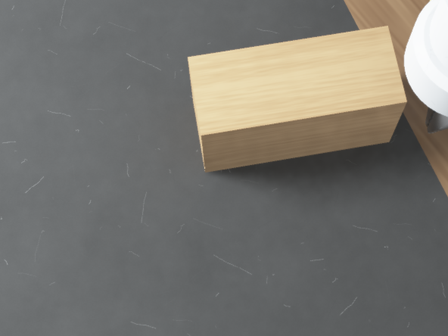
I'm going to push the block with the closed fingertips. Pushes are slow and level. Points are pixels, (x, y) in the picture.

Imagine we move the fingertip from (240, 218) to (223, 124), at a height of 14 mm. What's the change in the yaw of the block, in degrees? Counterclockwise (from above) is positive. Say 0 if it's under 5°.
-31
